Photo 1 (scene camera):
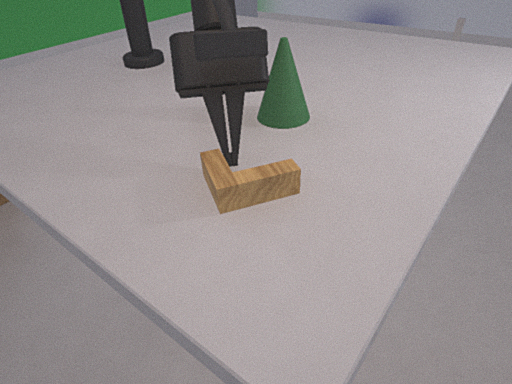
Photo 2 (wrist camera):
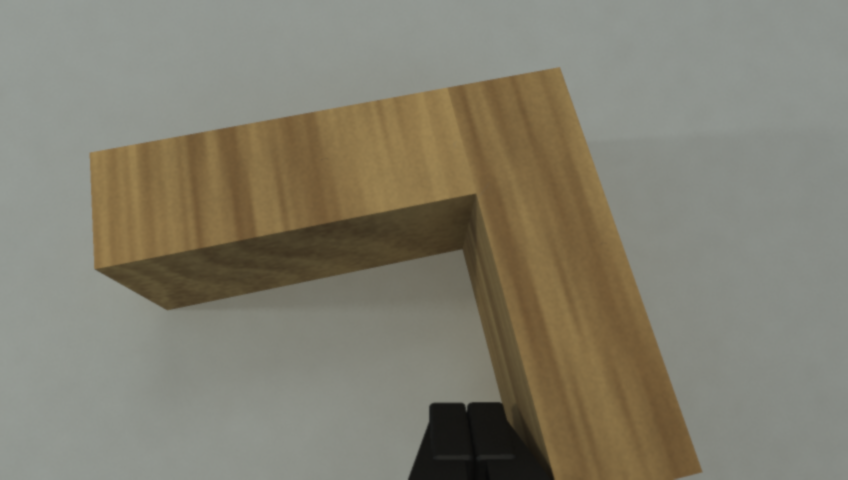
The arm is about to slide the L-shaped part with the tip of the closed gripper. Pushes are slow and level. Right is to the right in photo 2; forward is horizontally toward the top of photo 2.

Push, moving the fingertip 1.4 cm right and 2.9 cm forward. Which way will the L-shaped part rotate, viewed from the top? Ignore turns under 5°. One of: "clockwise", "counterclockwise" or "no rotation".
counterclockwise
